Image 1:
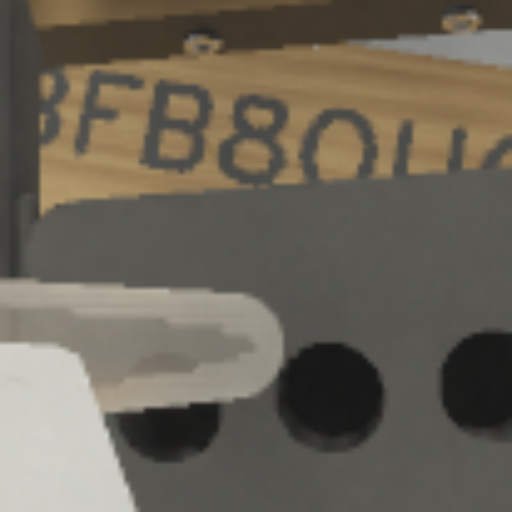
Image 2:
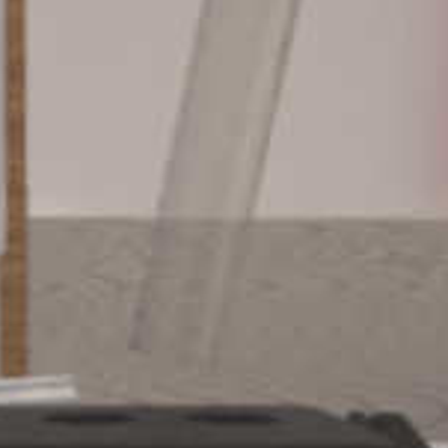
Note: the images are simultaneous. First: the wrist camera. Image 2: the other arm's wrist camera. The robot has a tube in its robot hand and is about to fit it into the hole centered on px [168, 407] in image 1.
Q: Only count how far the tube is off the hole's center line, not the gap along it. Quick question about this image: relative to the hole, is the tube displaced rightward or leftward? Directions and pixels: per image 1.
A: It's displaced rightward.
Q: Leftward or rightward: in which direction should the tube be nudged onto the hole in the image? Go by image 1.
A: Leftward
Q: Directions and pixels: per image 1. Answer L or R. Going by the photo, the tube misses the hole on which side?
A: R
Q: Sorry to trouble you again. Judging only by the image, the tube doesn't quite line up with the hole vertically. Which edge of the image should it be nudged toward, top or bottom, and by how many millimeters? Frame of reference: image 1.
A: Bottom, 6.7 mm
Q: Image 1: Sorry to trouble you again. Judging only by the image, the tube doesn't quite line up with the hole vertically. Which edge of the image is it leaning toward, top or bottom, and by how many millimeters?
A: Top, 6.7 mm
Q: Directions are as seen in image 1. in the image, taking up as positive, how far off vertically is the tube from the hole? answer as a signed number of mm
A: +6.7 mm
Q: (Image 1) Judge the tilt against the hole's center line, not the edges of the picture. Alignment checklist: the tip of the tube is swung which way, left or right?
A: right
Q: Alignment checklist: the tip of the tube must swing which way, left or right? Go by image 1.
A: left
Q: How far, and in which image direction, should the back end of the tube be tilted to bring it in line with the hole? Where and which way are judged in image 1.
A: 12° to the right
